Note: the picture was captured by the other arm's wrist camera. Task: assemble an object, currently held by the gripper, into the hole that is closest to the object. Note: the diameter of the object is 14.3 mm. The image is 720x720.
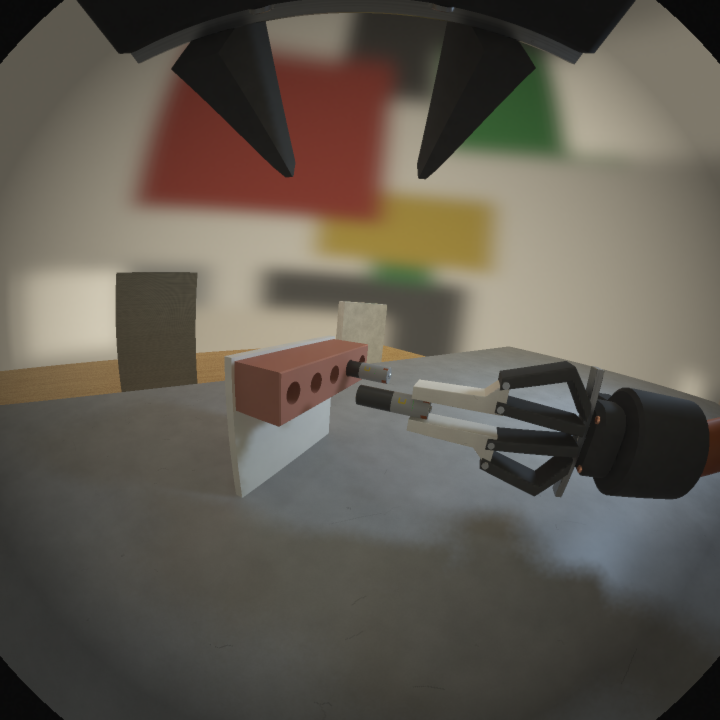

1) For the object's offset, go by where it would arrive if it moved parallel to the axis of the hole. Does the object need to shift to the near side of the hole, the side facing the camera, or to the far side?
near

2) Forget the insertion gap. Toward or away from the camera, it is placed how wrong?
Too far away from the camera

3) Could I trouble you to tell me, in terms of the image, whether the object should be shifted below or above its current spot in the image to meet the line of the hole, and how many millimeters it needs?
Above, 1 mm

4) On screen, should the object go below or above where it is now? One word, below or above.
above

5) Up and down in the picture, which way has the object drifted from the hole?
Down

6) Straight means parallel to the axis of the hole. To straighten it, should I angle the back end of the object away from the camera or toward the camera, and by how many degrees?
Toward the camera, 3 degrees

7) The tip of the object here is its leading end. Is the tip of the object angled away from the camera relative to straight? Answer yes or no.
no

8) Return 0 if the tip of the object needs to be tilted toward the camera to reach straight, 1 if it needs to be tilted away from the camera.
1
